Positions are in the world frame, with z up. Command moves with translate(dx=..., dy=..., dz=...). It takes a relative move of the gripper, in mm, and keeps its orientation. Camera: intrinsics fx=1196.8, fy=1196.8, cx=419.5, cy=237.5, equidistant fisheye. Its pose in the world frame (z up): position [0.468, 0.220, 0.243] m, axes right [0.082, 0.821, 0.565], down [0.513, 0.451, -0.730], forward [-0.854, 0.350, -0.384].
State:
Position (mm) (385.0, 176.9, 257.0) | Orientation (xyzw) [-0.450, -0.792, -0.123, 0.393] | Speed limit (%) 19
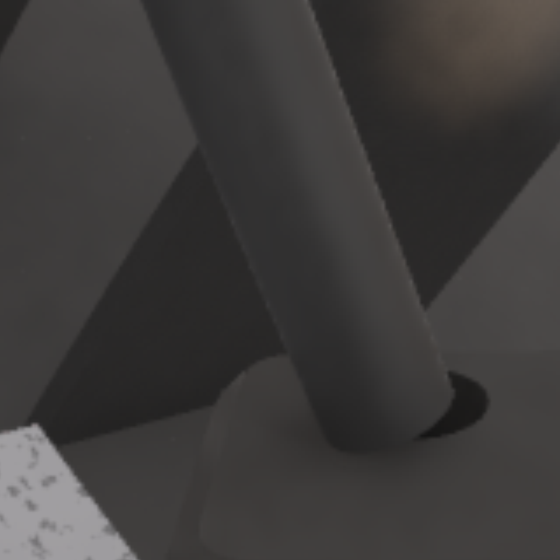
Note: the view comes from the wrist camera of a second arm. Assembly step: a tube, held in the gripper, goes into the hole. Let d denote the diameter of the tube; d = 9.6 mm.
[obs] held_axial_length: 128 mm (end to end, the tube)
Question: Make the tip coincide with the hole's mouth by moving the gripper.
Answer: translate(dx=-3.7, dy=3.1, dz=-0.6)
